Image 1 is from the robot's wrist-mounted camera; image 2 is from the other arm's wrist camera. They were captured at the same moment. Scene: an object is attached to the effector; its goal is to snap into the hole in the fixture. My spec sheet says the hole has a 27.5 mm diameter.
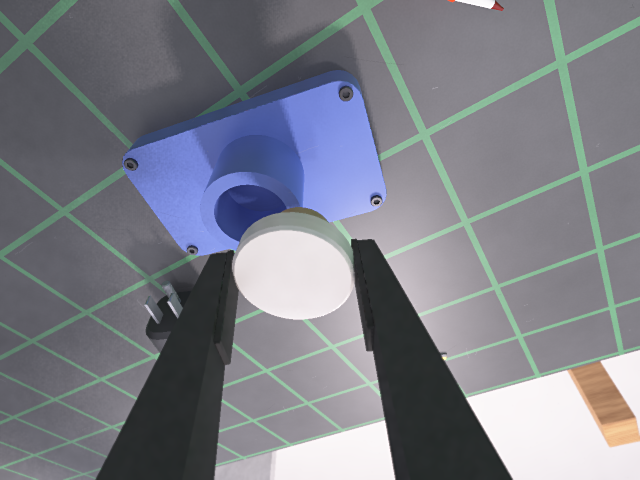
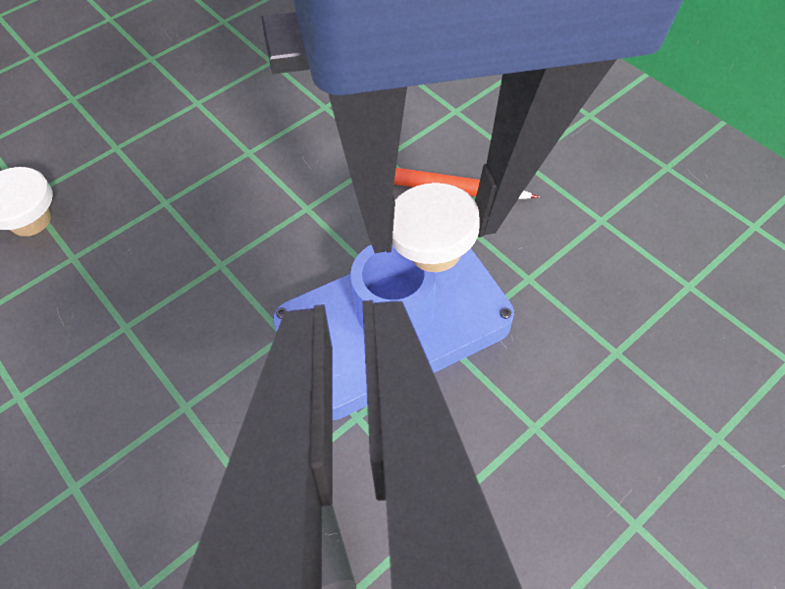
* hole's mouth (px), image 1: (251, 216)
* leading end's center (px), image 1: (301, 233)
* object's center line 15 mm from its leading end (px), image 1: (296, 260)
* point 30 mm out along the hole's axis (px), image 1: (238, 273)
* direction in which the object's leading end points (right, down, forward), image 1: [0.08, -0.58, 0.81]
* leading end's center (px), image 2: (435, 251)
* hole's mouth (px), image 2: (393, 273)
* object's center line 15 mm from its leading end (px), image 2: (433, 229)
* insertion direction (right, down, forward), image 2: [0.03, 0.53, 0.85]
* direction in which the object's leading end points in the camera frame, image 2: [0.11, 0.57, 0.81]
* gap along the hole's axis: 11 mm
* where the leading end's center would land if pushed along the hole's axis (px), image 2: (435, 266)
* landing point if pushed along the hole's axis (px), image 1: (302, 215)
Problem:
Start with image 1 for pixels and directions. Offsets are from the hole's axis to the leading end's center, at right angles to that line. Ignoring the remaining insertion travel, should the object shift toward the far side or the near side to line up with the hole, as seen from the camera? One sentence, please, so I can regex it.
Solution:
It should shift toward the far side.
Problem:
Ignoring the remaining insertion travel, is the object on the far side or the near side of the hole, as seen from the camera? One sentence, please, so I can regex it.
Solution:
It is on the near side.
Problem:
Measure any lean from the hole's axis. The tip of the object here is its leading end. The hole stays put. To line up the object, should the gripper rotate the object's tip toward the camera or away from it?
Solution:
Rotate the tip 3° toward the camera.
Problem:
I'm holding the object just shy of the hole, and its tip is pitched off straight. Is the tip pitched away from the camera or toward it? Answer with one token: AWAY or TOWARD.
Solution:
AWAY
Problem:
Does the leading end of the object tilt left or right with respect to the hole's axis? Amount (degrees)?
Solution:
5° right
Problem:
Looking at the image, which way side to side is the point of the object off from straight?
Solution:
Right
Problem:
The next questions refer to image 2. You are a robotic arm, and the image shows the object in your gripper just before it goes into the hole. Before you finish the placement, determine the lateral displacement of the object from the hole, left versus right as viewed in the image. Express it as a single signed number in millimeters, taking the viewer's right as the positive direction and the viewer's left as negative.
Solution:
+18 mm
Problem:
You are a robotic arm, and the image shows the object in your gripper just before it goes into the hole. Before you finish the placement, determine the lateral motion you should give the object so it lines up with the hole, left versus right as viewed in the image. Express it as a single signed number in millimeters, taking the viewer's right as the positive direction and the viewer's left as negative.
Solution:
-18 mm
